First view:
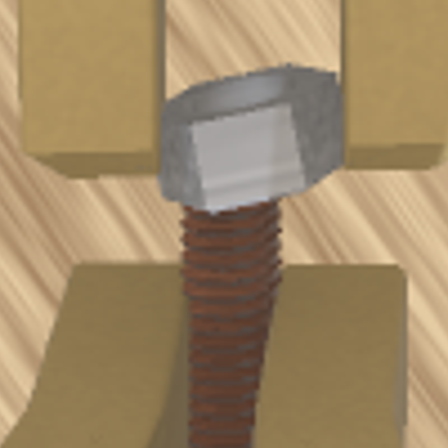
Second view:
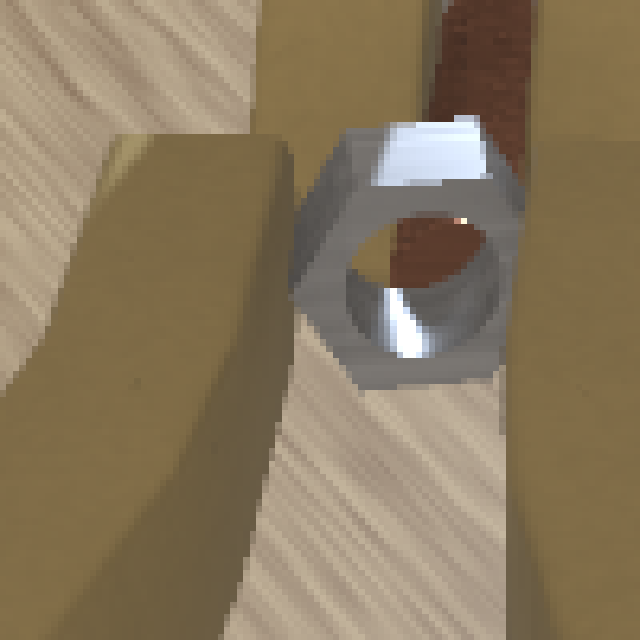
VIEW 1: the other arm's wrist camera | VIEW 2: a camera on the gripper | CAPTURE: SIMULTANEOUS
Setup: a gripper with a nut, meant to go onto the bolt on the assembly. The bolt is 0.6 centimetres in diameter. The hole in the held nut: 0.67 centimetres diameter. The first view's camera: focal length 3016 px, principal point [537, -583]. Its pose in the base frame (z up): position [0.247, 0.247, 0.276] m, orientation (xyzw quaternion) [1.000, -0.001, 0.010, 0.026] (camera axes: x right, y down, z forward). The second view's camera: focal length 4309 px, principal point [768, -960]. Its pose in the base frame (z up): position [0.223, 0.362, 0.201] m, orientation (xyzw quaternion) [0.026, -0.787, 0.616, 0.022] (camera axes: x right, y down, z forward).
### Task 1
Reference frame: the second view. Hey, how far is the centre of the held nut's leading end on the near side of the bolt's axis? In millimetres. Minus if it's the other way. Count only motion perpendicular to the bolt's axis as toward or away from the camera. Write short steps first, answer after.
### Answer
The second view: leading end at [412, 220], bolt at [455, 283]
The first view: leading end at [258, 180], bolt at [230, 188]
Let g be the gap along the axis, d the offset away from the second view's camera, and s the offset to the right in the second view
s ≈ -2.3 mm
In the second view it looks -2.3 mm out along the axis: 0.51 g + 0.86 d + 0.01 s = -2.3
In the first view it looks 0.4 mm out along the axis: 0.96 g + 0.28 d + 0.05 s = 0.4
Solving: g = 1.6 mm, d = -3.6 mm
=> 3.6
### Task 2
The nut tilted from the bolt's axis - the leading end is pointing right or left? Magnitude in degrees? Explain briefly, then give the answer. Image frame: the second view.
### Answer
Leading end at [412, 220]
10 mm back along its center line: [436, 350]
If it were straight, that would be at [389, 346]
The difference has a component of 46.8 px right
At about 24.63 px/mm, that's 46.8 / 24.63 = 1.9 mm
Its tail end leans asin(1.9 / 10) = 11° that way, so its leading end points left
=> left, 11 deg
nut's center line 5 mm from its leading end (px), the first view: [241, 95]
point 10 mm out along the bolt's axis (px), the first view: [229, 18]
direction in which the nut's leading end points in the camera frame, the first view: [0.19, 0.98, 0.03]
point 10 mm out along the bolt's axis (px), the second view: [435, 411]
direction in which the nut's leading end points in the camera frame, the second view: [-0.17, -0.27, 0.95]
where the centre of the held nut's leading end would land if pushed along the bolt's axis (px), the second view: [415, 201]
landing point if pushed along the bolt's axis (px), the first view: [258, 208]
